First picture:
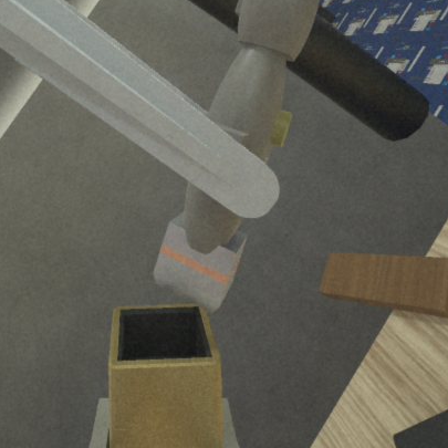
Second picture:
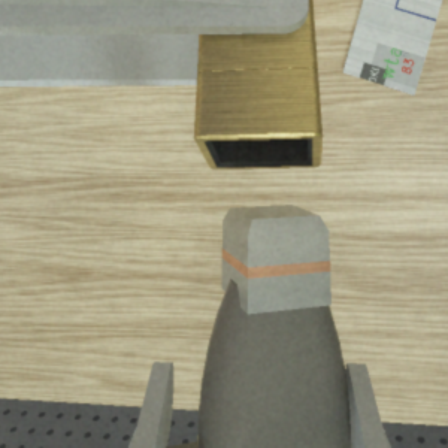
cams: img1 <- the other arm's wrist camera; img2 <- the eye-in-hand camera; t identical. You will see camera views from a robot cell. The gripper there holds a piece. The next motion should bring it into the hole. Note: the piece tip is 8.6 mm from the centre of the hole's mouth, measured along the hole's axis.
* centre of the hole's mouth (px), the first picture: x=162, y=331
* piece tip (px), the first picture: x=191, y=287
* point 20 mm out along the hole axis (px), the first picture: x=160, y=240
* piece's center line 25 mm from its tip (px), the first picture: x=224, y=183
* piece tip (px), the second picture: x=273, y=211
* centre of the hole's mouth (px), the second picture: x=261, y=154
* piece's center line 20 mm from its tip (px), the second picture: x=274, y=334
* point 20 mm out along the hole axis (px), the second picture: x=263, y=277
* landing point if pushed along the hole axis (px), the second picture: x=272, y=163
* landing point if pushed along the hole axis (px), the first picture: x=192, y=325

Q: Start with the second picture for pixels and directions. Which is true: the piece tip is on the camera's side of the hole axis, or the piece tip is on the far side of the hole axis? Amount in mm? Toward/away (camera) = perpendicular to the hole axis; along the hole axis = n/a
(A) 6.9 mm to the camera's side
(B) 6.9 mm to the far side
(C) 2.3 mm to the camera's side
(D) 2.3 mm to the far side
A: B

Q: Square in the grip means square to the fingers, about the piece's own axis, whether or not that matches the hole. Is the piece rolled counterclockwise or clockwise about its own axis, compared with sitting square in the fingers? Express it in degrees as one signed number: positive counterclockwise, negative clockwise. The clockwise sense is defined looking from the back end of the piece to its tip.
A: -19.7

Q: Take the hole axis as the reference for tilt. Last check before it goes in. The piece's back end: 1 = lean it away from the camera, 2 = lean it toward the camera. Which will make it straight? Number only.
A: 2

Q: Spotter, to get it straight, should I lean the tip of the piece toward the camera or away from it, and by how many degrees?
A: Away from the camera, 18.6°

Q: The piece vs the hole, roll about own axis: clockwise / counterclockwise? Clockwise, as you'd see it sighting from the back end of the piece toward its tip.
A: clockwise

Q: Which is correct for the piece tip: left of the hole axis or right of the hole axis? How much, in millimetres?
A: 2.1 mm right

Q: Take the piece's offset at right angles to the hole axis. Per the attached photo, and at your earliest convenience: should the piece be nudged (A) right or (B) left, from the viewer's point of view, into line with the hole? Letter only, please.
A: B

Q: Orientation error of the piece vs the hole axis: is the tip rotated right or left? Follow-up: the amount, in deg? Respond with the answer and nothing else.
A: 0.7° right

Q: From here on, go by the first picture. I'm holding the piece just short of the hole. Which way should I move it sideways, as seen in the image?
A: Left.

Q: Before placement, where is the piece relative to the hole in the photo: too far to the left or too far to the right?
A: It's too far to the right.
